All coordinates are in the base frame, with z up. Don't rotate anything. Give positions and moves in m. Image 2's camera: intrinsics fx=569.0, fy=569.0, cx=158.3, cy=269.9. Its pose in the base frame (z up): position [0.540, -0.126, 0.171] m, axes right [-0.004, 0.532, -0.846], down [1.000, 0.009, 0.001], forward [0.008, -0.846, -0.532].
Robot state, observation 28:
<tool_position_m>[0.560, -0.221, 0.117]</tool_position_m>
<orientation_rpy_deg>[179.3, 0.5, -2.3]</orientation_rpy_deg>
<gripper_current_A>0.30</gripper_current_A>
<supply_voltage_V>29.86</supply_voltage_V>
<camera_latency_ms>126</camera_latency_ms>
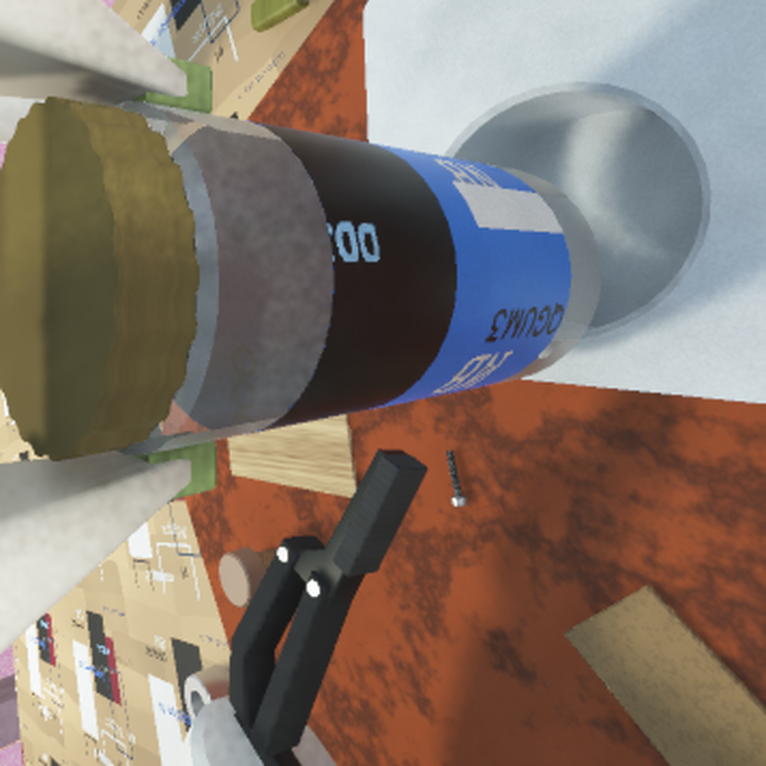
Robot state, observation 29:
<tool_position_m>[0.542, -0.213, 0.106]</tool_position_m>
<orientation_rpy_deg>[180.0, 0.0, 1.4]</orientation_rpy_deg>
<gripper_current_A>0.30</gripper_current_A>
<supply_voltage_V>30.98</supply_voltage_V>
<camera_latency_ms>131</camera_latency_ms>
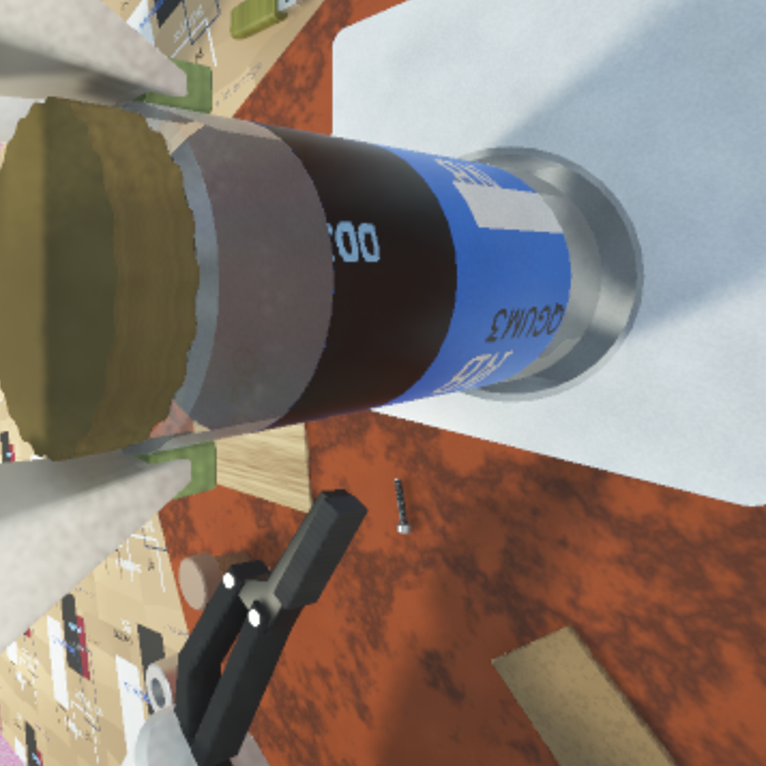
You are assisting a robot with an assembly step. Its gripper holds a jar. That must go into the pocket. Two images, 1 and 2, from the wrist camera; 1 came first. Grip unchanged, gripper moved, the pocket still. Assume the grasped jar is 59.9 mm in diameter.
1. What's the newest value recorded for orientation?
[180.0, 0.0, 1.4]
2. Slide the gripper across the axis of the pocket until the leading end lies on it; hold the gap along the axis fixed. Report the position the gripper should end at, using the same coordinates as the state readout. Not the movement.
[0.542, -0.213, 0.106]
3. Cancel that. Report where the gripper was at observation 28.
[0.560, -0.221, 0.117]
